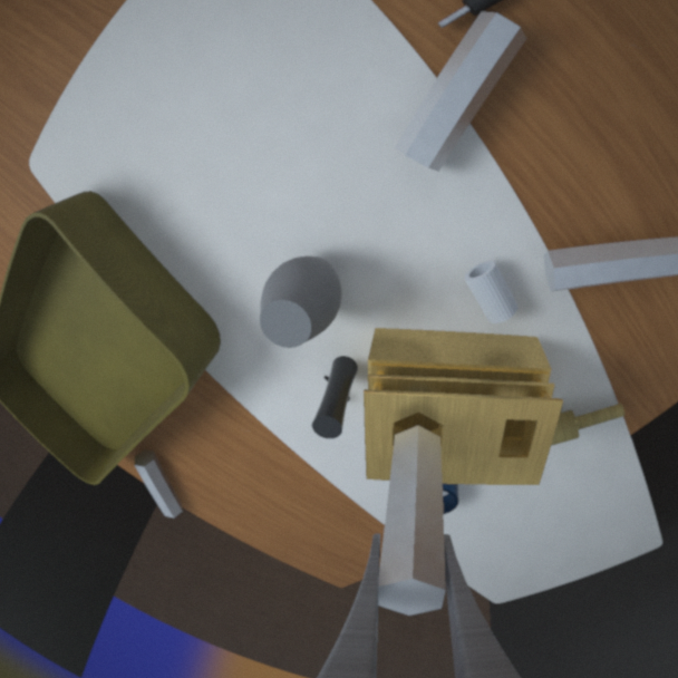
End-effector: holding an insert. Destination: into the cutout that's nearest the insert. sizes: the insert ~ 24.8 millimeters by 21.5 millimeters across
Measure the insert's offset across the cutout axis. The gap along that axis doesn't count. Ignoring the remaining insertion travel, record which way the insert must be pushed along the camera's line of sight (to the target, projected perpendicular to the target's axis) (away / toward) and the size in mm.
Away, 1 mm

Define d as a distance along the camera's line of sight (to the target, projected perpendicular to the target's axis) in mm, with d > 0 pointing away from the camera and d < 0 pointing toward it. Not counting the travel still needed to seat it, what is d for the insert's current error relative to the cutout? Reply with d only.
-1
